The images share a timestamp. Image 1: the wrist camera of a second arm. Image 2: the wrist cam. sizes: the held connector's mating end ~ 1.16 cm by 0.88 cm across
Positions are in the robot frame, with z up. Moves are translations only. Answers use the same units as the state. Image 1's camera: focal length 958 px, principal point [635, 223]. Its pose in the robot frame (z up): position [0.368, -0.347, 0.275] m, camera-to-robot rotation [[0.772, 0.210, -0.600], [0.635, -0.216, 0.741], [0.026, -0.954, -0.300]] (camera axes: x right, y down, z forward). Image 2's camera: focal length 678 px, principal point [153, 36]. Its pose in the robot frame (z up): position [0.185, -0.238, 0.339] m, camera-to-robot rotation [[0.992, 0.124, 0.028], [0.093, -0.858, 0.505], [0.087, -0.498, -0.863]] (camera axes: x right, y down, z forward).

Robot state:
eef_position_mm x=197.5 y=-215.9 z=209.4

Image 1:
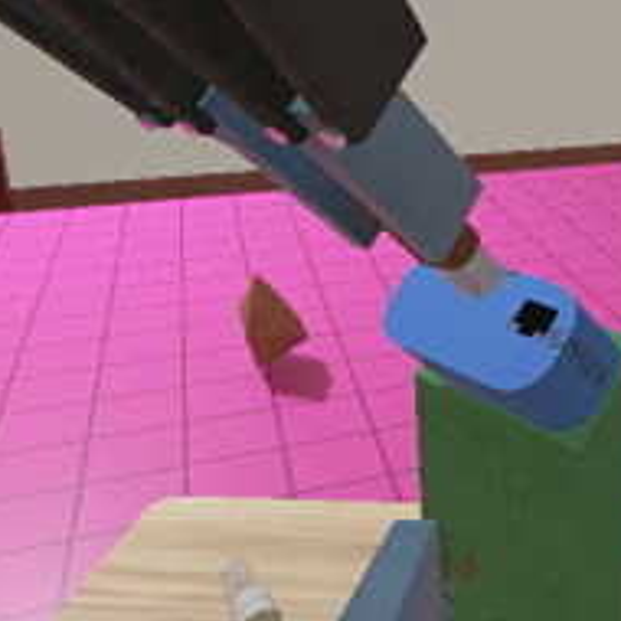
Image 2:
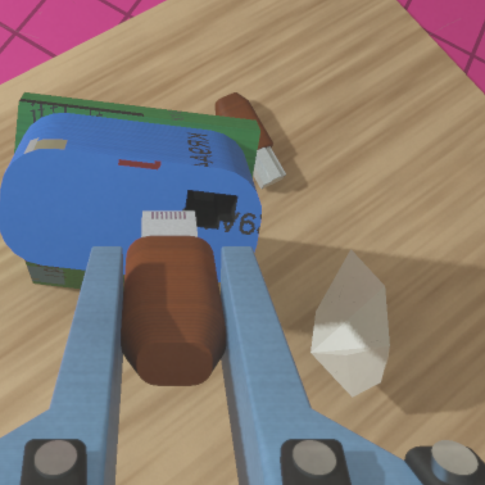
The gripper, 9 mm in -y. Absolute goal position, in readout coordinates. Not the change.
x=197.5 y=-224.9 z=209.4
